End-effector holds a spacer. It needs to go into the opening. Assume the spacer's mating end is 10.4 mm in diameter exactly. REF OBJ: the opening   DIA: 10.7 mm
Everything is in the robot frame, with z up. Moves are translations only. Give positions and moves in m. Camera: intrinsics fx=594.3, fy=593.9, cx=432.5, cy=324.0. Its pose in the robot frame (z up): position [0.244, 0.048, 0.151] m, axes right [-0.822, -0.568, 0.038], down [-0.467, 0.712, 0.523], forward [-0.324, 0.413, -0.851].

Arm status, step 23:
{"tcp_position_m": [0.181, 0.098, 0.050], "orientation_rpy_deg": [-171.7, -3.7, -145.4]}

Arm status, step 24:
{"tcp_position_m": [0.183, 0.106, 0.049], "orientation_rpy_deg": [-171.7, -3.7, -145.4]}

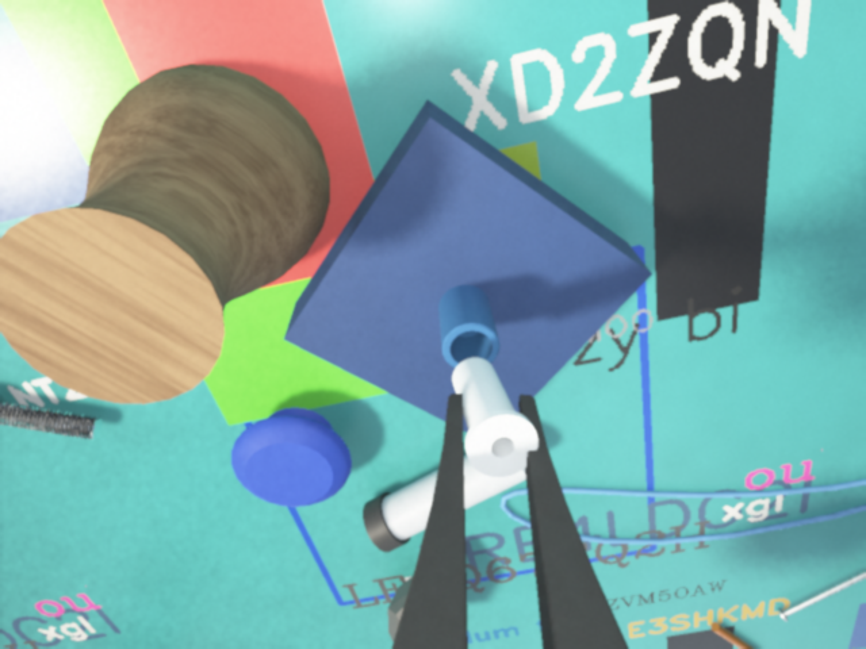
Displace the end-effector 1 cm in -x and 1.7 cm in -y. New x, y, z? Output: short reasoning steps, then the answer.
Now at [0.183, 0.106, 0.049]
Move by [-0.010, -0.017, 0.000]
x: 0.183 - 0.010 = 0.173
y: 0.106 - 0.017 = 0.089
z: 0.049 + 0.000 = 0.049
=> [0.173, 0.089, 0.049]

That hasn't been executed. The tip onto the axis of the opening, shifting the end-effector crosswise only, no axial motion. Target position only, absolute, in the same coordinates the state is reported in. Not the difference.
[0.185, 0.103, 0.049]

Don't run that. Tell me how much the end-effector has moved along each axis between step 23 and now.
[0.002, 0.008, -0.001]
